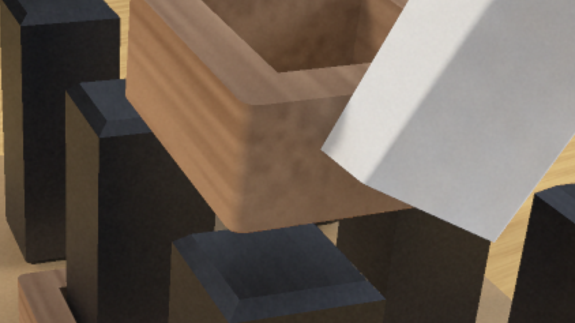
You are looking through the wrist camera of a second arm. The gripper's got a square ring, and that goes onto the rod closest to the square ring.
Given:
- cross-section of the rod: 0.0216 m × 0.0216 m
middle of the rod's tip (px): (276, 256)
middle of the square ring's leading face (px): (308, 140)
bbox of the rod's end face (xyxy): [191, 218, 366, 299]
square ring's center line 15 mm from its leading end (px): (323, 31)
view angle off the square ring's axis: 63°
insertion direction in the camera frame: [-0.02, 0.88, 0.48]
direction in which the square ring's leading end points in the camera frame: [-0.04, 0.85, 0.53]
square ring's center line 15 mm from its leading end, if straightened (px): (320, 28)
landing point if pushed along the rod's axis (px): (298, 243)
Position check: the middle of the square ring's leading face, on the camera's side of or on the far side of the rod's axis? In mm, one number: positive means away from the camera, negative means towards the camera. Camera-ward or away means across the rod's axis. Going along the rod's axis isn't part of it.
4.1
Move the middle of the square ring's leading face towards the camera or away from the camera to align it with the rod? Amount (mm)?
towards, 4.1 mm
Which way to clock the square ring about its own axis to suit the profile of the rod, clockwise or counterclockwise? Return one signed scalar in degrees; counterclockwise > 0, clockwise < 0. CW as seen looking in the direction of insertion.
-2
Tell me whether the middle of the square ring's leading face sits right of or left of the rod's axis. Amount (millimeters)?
right, 2.8 mm
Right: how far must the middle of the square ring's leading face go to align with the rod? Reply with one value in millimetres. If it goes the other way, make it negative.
-2.8
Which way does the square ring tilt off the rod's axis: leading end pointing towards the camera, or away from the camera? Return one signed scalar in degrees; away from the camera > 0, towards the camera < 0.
3
